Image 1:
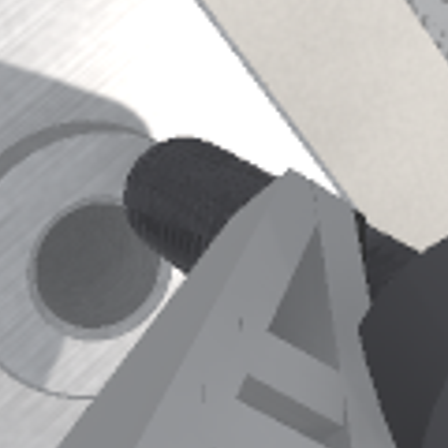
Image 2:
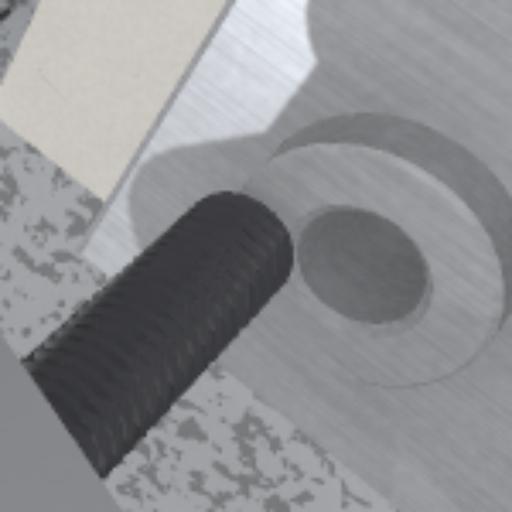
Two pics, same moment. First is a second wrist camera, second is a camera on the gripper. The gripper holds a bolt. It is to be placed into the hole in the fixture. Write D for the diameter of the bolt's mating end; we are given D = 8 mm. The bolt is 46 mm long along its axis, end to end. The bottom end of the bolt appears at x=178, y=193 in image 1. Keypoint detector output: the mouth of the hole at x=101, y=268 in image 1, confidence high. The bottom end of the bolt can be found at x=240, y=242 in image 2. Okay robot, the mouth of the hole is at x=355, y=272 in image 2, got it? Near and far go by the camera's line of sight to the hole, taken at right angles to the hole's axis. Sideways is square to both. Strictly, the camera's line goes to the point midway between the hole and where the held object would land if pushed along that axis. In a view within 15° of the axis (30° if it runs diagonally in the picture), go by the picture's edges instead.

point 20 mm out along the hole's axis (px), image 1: x=202, y=360
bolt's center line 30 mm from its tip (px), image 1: x=398, y=331
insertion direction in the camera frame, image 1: [-0.42, -0.14, 0.90]
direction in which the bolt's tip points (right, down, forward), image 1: [-0.44, -0.15, 0.88]
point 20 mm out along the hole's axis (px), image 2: x=207, y=449
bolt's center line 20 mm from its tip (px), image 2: x=78, y=403
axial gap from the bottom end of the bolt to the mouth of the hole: 2.8 mm
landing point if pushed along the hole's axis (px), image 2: x=259, y=222
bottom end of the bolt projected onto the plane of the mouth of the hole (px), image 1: x=165, y=184
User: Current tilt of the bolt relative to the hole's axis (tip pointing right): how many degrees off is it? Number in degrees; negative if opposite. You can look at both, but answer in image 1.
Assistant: -2
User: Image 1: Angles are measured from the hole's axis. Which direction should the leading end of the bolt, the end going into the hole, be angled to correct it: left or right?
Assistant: right
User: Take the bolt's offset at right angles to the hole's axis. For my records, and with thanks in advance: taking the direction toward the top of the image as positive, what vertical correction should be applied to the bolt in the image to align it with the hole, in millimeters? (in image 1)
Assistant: -5.3 mm
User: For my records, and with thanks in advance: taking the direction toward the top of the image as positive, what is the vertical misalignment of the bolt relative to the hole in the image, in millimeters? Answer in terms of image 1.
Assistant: +5.3 mm
